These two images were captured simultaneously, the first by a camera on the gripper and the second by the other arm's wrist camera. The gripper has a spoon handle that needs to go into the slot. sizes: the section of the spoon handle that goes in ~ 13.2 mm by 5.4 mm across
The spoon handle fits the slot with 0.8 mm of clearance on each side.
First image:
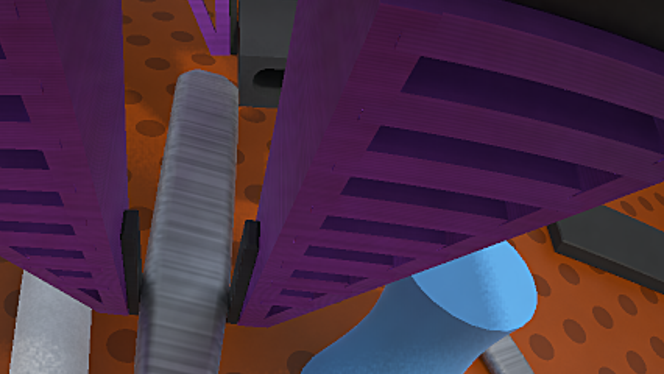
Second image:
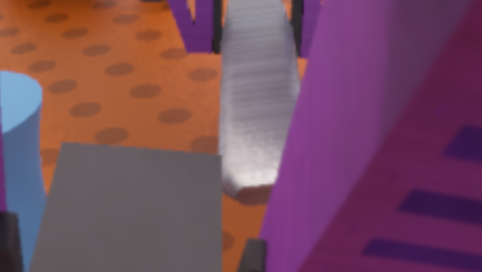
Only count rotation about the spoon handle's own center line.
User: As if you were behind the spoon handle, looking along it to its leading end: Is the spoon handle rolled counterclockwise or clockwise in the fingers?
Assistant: Clockwise
